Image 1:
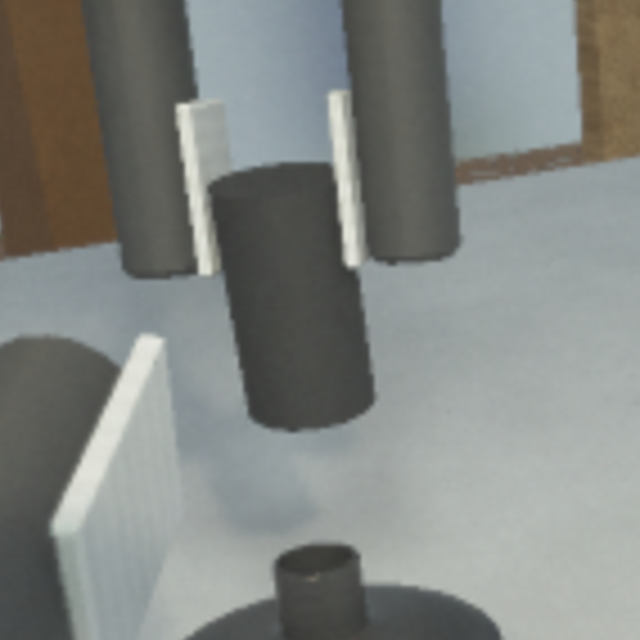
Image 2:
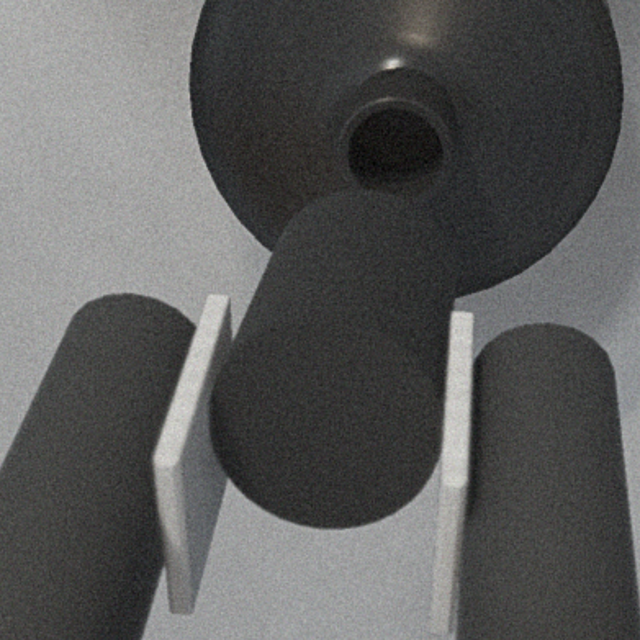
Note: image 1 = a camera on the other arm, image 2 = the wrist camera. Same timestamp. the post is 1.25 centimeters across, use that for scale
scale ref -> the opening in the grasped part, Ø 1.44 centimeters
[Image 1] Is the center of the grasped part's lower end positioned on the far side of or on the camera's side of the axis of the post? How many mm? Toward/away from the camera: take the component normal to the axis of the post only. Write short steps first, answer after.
Image 1: leading end at [312, 406], post at [315, 559]
Image 2: leading end at [363, 279], post at [395, 155]
Let g be the gap along the axis, d the offset away from image 1's camera, and s the offset to the right in image 1
s ≈ 2.6 mm
In image 1 it looks 21.0 mm out along the axis: 0.92 g + 0.38 d = 21.0
In image 2 it looks 11.8 mm out along the axis: 0.36 g + 0.86 d + 0.37 s = 11.8
Solving: g = 21.3 mm, d = 3.7 mm
Answer: 3.7 mm to the far side
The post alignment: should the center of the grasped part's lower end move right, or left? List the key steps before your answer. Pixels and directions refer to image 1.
Leading end at [312, 406], post at [315, 559]
Gap along the axis ≈ 21.1 mm
Pushed straight on, it lands at [332, 546]
Its miss has a component of 18.2 px right
Scale that way ≈ 7.06 px/mm
Offset = 18.2 / 7.06 = 2.6 mm
Answer: left
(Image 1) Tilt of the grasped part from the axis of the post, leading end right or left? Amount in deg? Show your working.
Leading end at [312, 406]
30 mm back along its center line: [278, 191]
If it were straight, that would be at [282, 187]
The difference has a component of 4.4 px left
At about 7.76 px/mm, that's 4.4 / 7.76 = 0.6 mm
Its tail end leans asin(0.6 / 30) = 1° that way, so its leading end points right
Answer: 1° right
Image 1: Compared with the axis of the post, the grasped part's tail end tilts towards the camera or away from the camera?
towards
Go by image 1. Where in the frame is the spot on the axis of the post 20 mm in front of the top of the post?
[296, 424]
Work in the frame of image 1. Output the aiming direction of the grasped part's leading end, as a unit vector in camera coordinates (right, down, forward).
[0.08, 0.87, 0.48]
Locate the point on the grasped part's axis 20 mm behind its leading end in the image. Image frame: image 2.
[341, 365]
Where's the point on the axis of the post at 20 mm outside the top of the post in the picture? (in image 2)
[381, 232]
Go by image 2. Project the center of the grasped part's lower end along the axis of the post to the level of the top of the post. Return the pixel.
[380, 194]
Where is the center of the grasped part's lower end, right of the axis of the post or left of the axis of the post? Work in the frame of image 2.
left
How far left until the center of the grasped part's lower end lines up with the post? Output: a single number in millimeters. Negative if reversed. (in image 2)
-0.8
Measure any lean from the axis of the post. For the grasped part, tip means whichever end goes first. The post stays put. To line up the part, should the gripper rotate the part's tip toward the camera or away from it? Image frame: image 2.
Rotate the tip 5° toward the camera.
